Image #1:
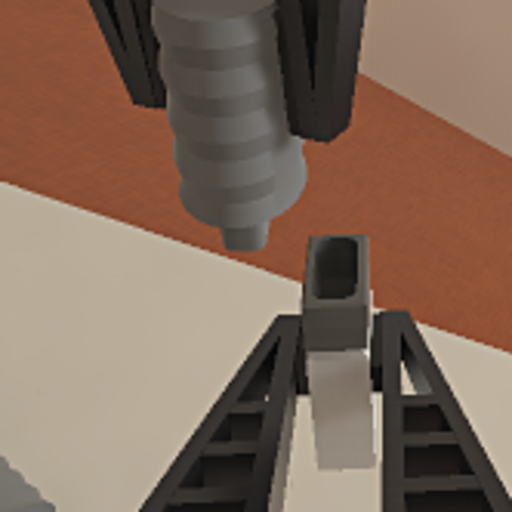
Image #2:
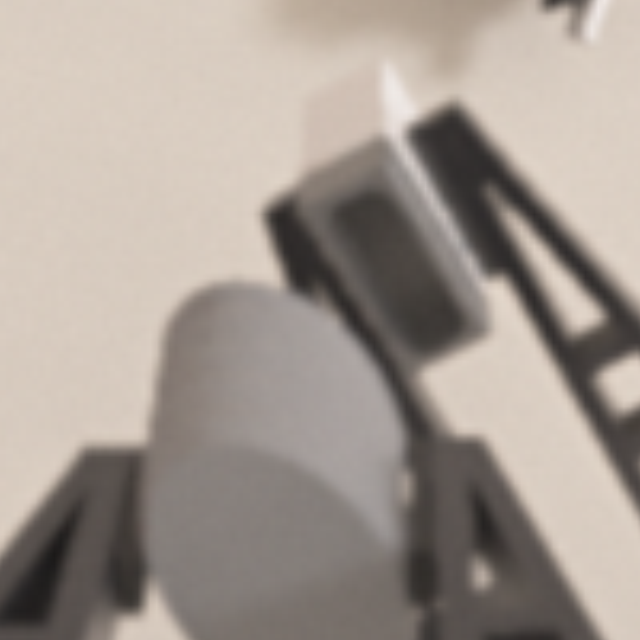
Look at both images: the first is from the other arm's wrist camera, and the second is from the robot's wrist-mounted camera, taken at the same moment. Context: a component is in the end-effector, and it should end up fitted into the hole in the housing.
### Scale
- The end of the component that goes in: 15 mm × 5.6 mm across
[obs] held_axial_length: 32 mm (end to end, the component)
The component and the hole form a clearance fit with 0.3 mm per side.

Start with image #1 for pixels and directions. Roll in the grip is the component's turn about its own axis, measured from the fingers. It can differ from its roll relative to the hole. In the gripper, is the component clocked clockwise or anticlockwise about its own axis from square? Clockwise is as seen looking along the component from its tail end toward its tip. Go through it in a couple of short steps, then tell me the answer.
Across its tip, its midline runs from [229, 223] to [269, 222]
Square in the fingers, that would run from [233, 218] to [266, 227]
So it's rolled about 28° anticlockwise
Final answer: anticlockwise
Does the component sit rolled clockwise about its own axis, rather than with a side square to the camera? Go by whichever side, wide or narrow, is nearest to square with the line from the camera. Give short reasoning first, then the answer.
Across its tip, its midline runs from [229, 223] to [269, 222]
Square to the camera, that would run from [229, 224] to [269, 220]
So it's rolled about 9° clockwise
Final answer: yes
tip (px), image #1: [249, 222]
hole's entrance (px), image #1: [335, 267]
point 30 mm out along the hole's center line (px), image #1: [319, 63]
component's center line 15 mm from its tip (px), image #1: [237, 121]
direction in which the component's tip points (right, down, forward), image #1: [-0.03, 0.82, 0.57]
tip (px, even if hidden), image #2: [284, 378]
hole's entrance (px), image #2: [397, 274]
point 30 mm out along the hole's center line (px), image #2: [406, 435]
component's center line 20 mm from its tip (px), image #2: [281, 497]
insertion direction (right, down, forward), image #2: [-0.10, -0.40, 0.91]
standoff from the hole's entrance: 7.9 mm
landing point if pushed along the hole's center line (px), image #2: [286, 338]
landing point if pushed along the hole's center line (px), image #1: [256, 271]
